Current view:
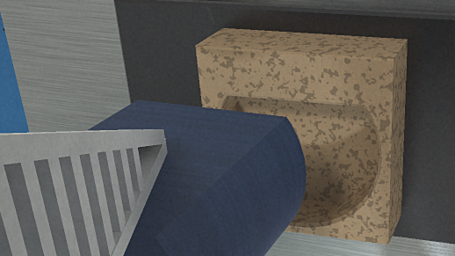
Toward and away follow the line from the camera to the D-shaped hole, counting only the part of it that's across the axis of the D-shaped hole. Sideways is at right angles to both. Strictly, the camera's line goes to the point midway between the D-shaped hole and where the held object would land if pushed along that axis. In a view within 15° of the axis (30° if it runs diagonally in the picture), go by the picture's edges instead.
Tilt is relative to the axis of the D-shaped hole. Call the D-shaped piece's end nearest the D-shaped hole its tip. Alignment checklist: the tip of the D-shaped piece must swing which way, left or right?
left
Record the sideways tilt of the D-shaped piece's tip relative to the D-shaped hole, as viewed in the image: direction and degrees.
Right, 2°
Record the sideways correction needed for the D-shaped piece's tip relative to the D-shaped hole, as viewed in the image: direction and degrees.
Left, 2°
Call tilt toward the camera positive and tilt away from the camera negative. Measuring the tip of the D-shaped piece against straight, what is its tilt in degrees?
+2°
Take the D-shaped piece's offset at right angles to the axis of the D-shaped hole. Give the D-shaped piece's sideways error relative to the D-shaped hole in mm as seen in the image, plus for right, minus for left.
-11 mm
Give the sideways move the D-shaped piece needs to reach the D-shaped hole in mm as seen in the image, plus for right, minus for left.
+11 mm
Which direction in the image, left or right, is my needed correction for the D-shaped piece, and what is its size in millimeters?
Right, 11 mm
